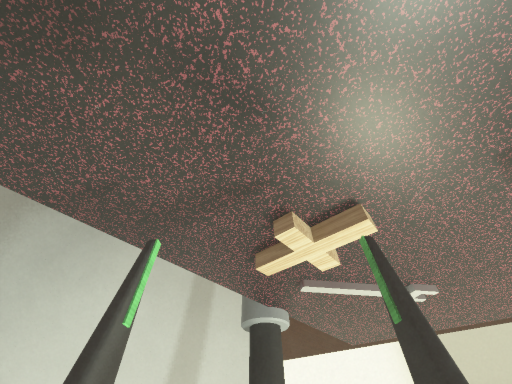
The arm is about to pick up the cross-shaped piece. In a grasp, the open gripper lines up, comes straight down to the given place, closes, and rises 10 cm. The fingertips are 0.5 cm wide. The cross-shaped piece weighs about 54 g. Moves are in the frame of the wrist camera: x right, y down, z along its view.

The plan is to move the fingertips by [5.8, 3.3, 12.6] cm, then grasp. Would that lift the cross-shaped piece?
Yes.

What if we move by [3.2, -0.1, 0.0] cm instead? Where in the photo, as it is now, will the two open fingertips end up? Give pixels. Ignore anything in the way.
[219, 239] and [420, 236]

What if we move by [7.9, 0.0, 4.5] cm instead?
[291, 227] and [436, 224]
